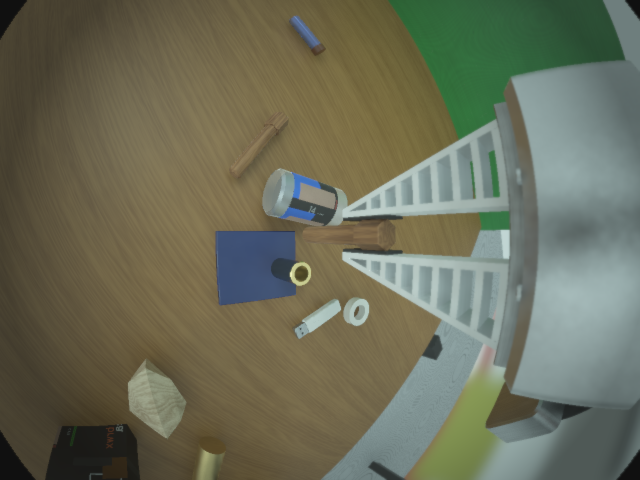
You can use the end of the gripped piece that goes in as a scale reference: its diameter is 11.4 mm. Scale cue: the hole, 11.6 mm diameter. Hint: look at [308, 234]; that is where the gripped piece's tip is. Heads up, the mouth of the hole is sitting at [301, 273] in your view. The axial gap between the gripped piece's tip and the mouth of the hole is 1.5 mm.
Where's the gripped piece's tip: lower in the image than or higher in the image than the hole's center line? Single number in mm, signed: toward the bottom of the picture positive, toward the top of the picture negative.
-27.7
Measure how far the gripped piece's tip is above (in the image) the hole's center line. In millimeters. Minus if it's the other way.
+27.7
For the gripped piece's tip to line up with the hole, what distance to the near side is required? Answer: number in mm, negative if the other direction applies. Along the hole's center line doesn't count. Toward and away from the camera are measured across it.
+0.5
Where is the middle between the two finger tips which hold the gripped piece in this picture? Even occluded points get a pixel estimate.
[351, 234]
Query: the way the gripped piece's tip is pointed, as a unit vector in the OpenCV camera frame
[-0.61, 0.00, 0.79]
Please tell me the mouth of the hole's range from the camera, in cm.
16.6 cm
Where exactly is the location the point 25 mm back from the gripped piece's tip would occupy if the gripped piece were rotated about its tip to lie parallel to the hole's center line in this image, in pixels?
[330, 234]
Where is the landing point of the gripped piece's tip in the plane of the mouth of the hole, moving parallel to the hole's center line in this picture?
[307, 234]
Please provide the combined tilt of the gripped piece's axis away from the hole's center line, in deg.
0
